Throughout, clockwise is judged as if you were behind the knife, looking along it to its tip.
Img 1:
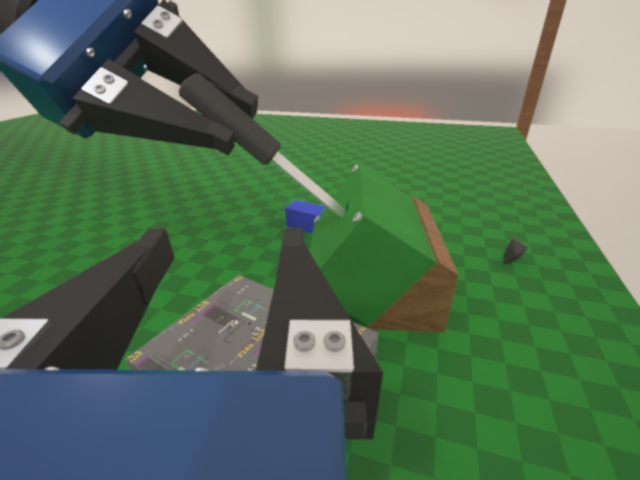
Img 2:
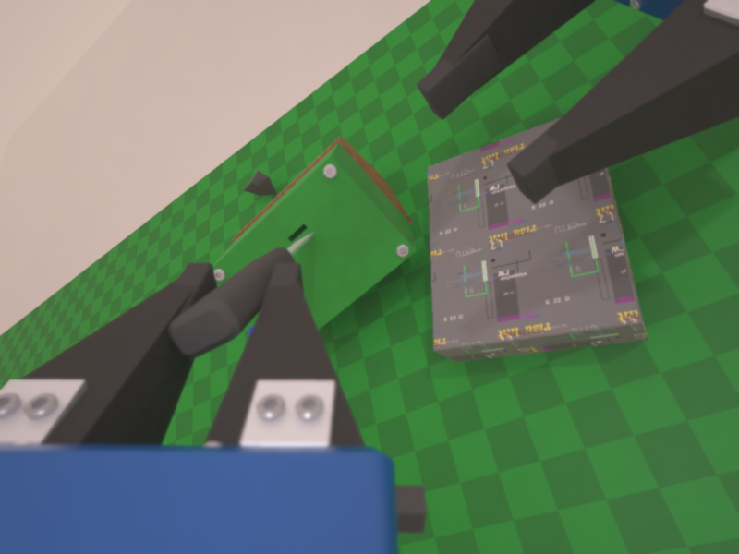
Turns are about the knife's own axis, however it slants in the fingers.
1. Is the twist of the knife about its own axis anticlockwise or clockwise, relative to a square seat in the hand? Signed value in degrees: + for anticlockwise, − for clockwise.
29
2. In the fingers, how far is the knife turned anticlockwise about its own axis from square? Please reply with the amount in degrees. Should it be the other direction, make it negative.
29
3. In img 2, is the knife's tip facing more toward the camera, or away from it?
Away
